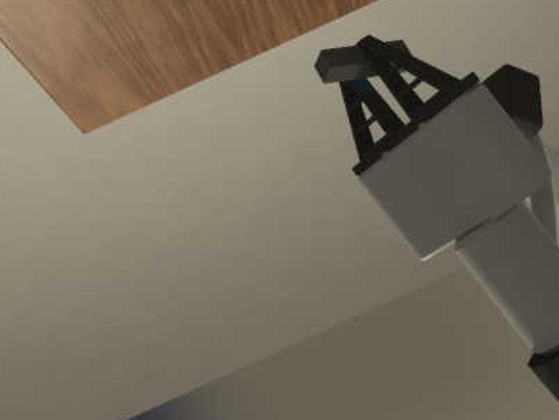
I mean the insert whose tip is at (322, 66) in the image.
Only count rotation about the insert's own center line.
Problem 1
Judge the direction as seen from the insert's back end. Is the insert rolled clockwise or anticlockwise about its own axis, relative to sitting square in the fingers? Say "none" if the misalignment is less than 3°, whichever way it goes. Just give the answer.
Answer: Clockwise

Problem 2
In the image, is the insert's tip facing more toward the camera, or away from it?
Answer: Toward

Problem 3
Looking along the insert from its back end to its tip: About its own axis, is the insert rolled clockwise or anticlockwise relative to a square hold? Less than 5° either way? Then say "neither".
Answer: Clockwise
